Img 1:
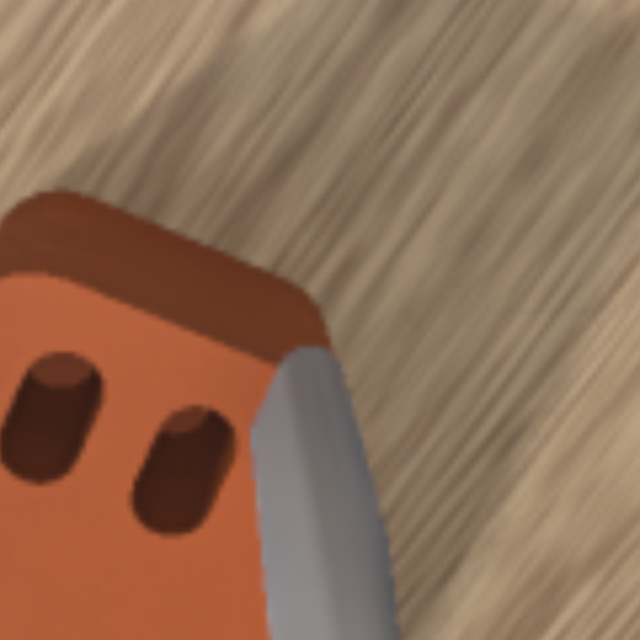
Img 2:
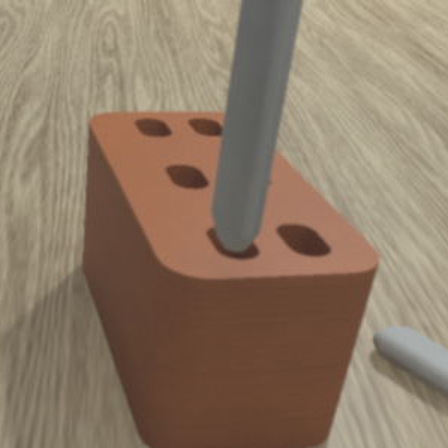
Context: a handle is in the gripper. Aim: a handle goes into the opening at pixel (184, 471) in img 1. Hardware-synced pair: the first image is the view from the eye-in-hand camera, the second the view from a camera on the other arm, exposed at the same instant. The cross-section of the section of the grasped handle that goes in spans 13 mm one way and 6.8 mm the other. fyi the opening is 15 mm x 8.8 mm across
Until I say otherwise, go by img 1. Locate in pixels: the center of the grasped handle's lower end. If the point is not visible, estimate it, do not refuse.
[295, 394]
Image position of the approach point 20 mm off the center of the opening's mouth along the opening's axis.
[183, 541]
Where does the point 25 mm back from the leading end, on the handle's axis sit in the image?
[309, 477]
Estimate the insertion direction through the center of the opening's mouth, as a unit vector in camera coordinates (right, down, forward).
[-0.10, -0.20, 0.97]
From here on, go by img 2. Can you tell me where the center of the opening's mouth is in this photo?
[232, 242]
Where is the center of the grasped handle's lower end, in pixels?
[231, 241]
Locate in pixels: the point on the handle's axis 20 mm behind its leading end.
[249, 132]
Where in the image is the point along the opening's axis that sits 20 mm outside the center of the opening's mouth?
[248, 145]
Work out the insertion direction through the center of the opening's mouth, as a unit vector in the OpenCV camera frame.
[-0.05, 0.82, 0.57]
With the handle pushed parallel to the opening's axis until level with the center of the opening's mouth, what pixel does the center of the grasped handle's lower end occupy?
[225, 278]
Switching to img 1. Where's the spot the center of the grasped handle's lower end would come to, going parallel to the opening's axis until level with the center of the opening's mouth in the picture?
[291, 373]
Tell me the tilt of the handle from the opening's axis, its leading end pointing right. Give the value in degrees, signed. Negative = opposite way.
0
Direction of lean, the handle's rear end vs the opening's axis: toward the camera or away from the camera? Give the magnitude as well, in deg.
0°
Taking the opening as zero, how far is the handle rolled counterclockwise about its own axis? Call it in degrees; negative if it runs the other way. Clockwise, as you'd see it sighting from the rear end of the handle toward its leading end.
0
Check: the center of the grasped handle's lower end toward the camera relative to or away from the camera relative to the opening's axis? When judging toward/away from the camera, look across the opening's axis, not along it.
toward
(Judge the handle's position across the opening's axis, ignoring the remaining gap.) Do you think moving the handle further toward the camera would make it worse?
Yes
